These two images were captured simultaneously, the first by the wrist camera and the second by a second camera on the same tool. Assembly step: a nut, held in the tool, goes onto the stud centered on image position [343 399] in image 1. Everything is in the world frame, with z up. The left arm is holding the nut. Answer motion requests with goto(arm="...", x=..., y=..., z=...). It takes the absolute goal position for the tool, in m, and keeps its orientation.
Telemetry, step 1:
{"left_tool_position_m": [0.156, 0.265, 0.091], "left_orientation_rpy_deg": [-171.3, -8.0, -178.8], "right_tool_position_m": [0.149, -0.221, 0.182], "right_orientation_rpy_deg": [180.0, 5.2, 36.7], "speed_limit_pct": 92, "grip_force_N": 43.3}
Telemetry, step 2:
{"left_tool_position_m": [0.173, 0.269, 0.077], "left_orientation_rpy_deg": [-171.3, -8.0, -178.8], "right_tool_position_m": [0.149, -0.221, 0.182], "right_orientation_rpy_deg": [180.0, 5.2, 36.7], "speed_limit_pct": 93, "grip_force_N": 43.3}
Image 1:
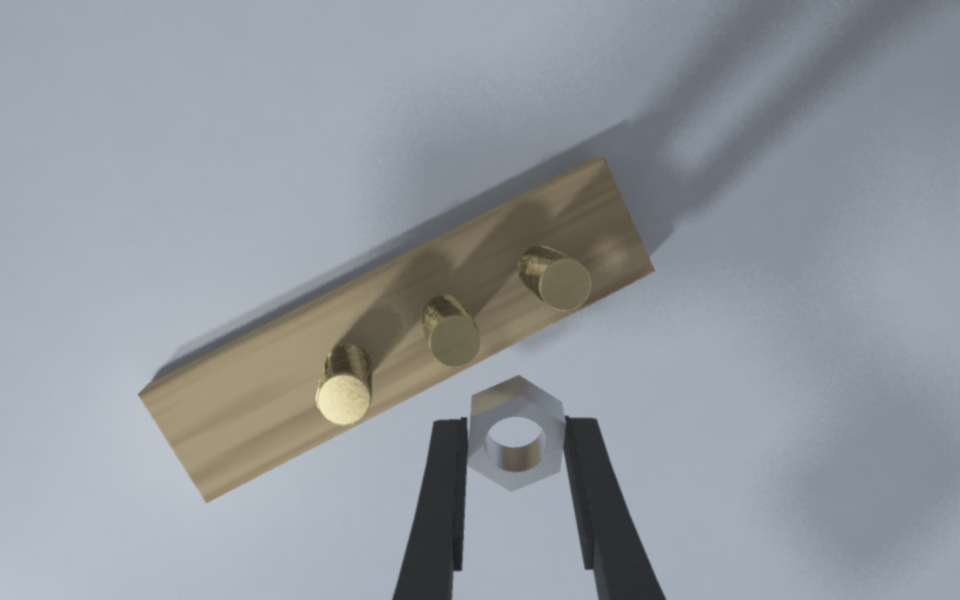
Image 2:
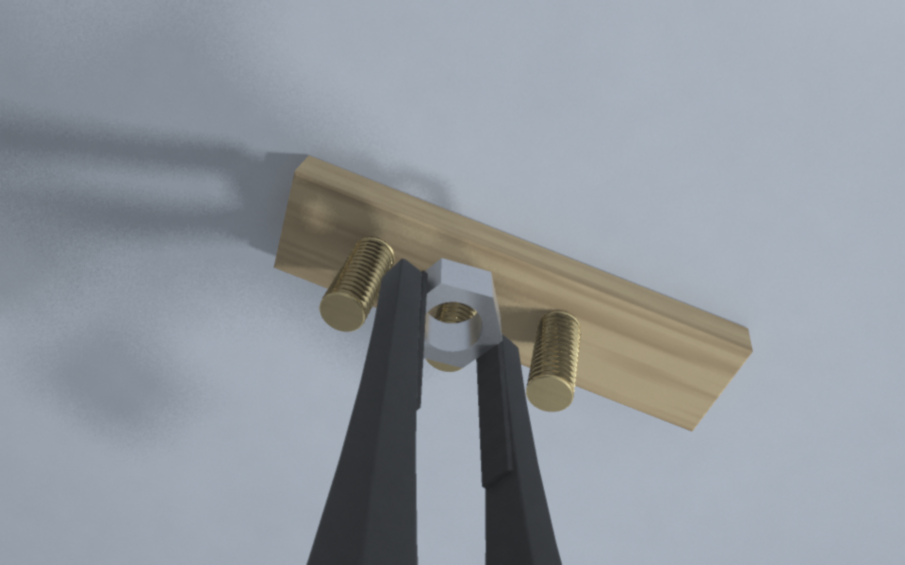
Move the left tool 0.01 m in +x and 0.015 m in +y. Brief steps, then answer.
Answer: Now at [0.173, 0.269, 0.077]
Move by [0.010, 0.015, 0.000]
x: 0.173 + 0.010 = 0.183
y: 0.269 + 0.015 = 0.284
z: 0.077 + 0.000 = 0.077
Final answer: goto(arm="left", x=0.183, y=0.284, z=0.077)
